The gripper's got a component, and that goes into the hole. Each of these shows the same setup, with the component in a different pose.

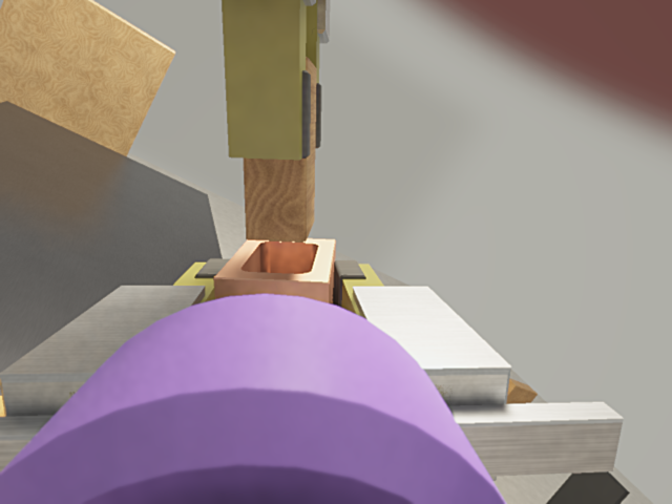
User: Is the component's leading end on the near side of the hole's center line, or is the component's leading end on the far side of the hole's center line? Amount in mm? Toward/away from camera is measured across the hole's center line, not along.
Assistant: 0.0 mm

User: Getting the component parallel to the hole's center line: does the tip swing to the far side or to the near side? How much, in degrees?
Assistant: 0°

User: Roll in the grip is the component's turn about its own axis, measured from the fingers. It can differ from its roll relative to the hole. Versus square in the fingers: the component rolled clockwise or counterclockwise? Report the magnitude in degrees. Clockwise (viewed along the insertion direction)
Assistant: 0°

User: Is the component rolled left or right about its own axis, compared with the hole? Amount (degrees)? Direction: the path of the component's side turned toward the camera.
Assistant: 0°
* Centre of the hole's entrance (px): (283, 255)
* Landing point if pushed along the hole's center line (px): (283, 255)

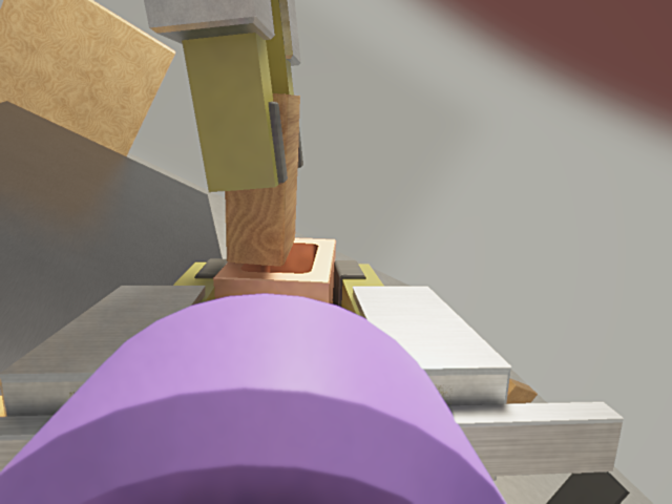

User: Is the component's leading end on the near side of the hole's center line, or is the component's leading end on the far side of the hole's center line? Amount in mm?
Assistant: 5.3 mm to the far side

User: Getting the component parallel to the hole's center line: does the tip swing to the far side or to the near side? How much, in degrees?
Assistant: 2° to the near side

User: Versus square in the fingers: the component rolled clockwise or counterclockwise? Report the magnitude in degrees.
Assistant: 0°

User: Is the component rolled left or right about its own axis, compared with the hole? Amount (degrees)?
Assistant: 0°
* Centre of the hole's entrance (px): (283, 255)
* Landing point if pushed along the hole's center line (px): (263, 251)
